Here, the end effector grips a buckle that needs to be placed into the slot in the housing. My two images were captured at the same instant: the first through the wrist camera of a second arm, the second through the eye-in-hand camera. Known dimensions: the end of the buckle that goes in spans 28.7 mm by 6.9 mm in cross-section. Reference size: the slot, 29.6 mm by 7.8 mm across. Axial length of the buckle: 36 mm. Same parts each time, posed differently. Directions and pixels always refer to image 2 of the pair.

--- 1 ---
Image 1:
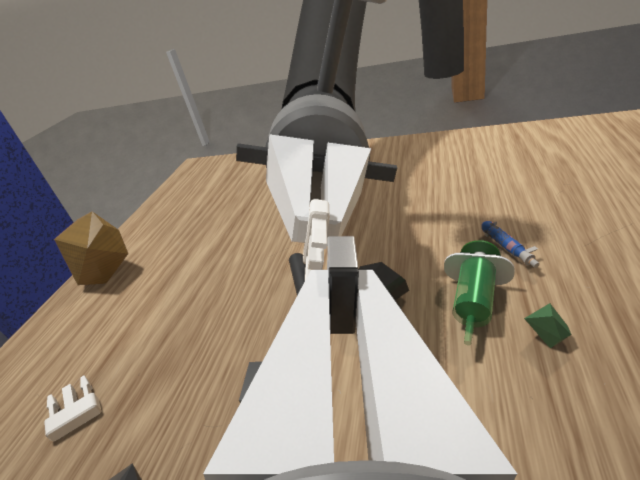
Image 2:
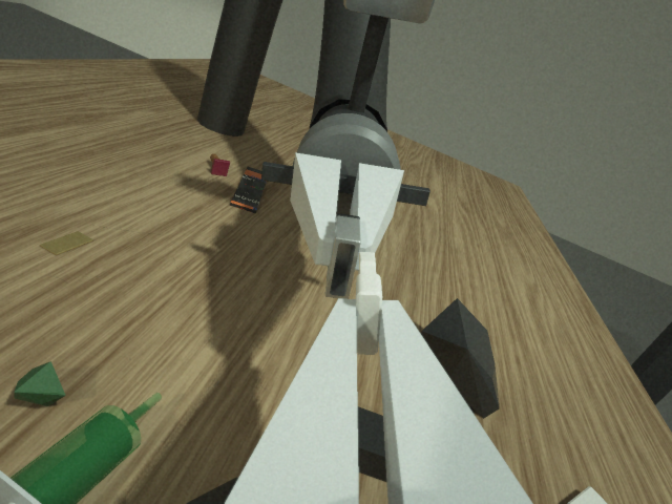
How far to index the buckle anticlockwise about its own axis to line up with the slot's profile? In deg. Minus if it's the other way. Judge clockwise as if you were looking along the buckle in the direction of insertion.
-8
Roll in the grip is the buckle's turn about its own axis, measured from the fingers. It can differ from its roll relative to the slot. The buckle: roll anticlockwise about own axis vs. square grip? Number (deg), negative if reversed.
0
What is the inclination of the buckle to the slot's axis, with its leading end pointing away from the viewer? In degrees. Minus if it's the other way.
0
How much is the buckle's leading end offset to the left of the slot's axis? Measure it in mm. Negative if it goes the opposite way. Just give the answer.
-11.0
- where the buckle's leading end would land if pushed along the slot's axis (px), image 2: (365, 274)
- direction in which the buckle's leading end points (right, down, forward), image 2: [0.04, -0.51, 0.86]
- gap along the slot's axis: 1.1 mm

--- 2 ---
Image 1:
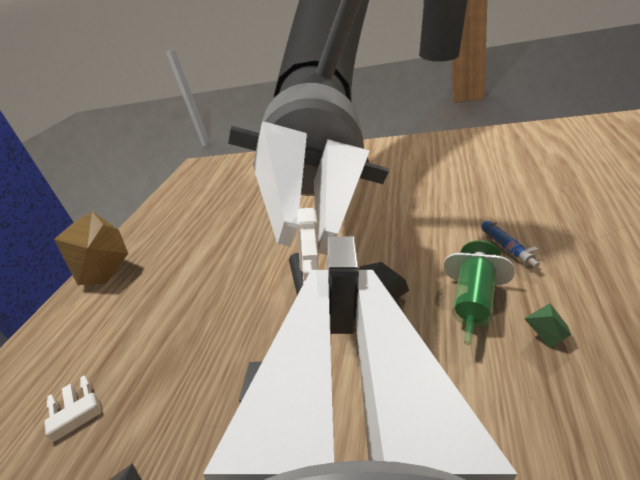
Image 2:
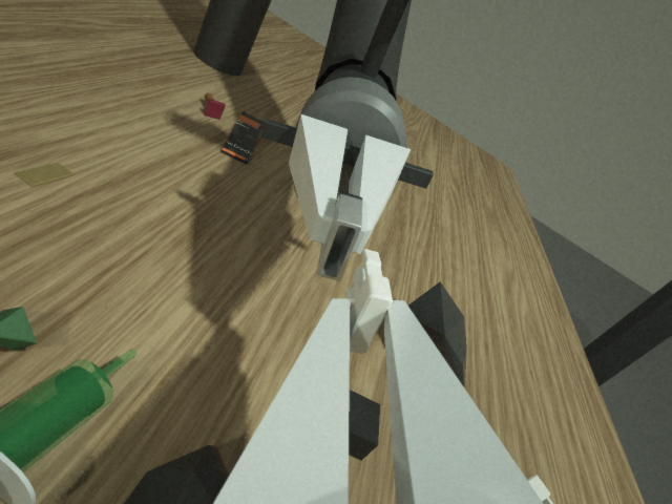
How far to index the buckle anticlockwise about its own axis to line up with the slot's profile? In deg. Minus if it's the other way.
1
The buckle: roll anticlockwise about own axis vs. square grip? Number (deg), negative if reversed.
-17
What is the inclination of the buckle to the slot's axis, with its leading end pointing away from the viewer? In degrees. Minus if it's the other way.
2
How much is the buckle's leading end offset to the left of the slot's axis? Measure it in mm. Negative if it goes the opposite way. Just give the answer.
-11.4
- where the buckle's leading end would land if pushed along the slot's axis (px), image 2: (361, 270)
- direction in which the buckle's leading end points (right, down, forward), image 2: [-0.02, -0.57, 0.82]
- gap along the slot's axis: 1.1 mm

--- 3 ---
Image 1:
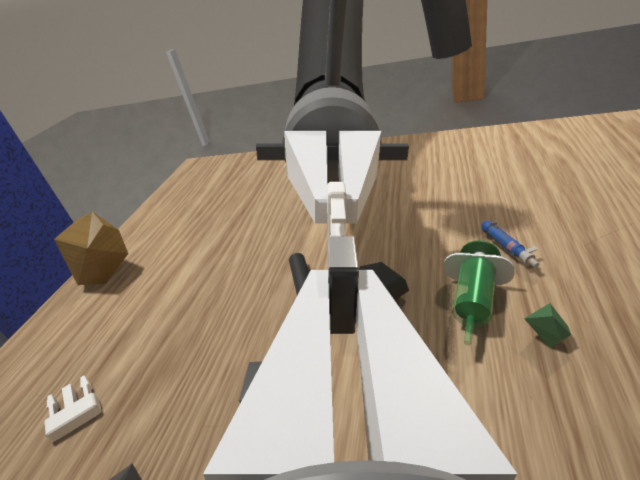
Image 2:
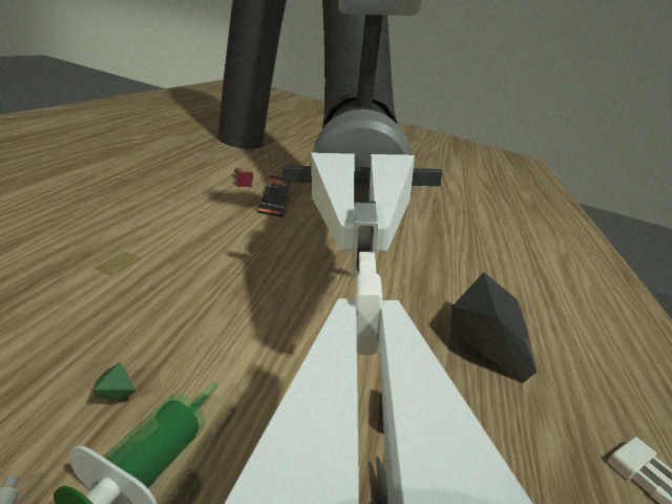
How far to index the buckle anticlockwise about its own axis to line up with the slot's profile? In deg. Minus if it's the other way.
0
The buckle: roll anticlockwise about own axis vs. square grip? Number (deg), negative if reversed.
0
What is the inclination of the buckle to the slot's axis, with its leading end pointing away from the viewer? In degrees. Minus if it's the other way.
0
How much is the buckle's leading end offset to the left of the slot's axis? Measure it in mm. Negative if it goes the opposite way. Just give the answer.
0.0
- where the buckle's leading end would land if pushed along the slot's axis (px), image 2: (364, 251)
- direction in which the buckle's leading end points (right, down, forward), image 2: [0.04, -0.51, 0.86]
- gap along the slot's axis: 22.2 mm
